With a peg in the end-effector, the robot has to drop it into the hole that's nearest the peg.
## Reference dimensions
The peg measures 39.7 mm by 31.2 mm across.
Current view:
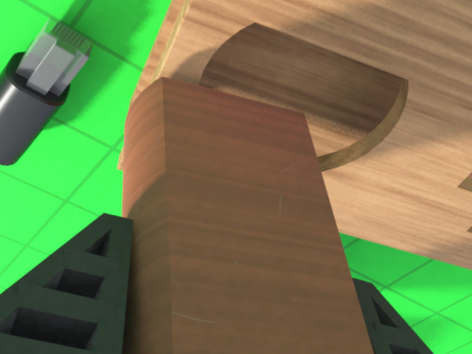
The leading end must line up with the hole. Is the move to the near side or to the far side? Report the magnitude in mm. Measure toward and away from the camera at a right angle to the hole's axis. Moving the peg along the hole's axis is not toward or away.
near side, 5.1 mm

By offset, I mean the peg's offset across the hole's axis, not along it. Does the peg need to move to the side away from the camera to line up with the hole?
No

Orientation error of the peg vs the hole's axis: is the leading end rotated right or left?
left

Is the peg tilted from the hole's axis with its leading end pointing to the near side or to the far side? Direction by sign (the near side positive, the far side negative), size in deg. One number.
3.4

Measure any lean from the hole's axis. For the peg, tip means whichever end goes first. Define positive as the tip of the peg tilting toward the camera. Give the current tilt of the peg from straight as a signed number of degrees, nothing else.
3.4

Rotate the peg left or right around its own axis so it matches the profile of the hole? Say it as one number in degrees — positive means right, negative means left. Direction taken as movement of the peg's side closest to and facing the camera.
0.0

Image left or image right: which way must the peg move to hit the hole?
Image right

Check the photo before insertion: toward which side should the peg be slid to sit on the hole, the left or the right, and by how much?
The right, 19.0 mm

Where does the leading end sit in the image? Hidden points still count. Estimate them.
[215, 132]

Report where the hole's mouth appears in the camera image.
[301, 101]

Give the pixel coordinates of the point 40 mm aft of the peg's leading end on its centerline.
[236, 297]

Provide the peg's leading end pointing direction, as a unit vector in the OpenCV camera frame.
[-0.10, -0.69, 0.71]

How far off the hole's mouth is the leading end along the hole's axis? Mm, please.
2.4 mm

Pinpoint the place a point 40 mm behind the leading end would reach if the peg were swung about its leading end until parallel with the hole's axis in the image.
[212, 292]

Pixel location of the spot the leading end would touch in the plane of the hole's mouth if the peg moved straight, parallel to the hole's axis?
[215, 125]
